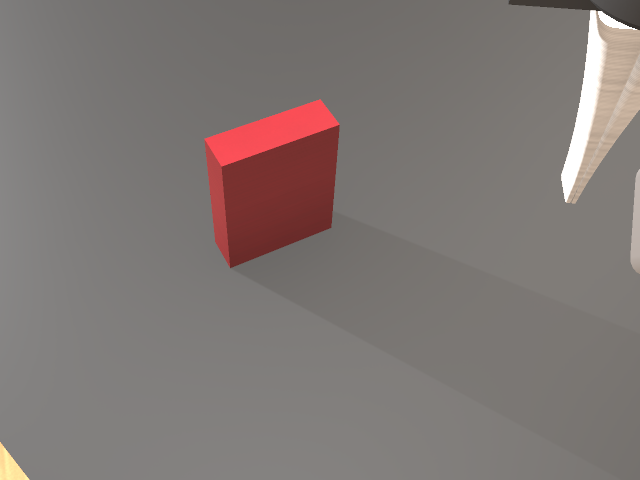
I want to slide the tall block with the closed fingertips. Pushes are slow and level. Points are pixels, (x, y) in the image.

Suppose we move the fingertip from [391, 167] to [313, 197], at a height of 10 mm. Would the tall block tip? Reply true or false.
false
